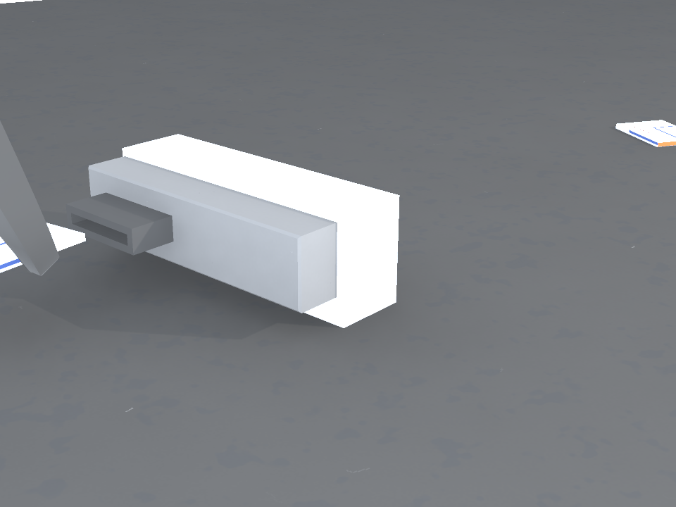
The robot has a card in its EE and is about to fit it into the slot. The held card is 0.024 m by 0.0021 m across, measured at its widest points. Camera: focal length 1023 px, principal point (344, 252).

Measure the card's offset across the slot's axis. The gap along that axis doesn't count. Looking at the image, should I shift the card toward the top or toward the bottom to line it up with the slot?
Shift it toward the bottom of the image.
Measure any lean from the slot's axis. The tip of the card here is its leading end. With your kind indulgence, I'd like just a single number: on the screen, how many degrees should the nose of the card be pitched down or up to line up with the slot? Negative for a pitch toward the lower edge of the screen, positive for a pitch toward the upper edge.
-2°
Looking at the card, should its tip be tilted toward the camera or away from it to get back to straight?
toward
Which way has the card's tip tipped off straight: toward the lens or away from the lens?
Away from the lens, by 4°.
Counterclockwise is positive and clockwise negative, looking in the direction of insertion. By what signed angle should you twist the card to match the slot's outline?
-2°
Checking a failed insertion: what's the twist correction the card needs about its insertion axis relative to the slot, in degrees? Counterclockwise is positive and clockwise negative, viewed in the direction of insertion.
-2°
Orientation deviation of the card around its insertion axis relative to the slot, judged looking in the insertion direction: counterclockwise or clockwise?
counterclockwise
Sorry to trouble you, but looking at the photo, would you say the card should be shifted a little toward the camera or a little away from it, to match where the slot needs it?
toward
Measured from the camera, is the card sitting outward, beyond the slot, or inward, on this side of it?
Outward
